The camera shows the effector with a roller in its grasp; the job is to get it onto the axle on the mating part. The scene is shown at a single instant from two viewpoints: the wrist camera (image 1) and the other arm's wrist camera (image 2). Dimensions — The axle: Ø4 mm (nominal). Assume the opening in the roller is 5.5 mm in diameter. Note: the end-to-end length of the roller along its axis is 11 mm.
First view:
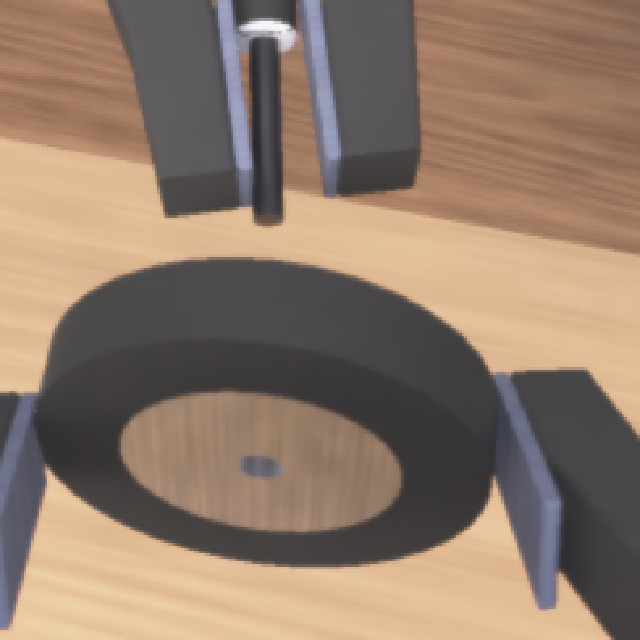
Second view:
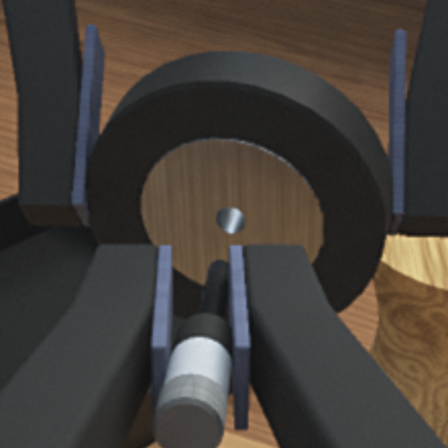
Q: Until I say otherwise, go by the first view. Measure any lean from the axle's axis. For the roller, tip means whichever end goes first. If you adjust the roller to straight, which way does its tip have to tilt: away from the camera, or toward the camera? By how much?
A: Toward the camera, 15 degrees
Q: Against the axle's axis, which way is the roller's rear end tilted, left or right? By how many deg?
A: left, 9°
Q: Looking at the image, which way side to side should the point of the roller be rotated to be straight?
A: Left
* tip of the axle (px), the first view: (268,220)
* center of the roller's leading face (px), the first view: (272,387)
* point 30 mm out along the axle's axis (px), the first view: (274,454)
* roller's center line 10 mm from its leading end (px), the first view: (261,459)
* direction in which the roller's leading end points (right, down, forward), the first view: [0.15, -0.88, 0.46]
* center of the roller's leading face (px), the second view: (230,220)
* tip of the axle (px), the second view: (220,271)
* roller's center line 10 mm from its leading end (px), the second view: (243,188)
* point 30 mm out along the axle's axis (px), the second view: (233,205)
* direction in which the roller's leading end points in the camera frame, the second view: [-0.24, 0.62, -0.75]
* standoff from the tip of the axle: 21.8 mm
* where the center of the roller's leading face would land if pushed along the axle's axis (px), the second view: (220,269)
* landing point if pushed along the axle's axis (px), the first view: (268,219)
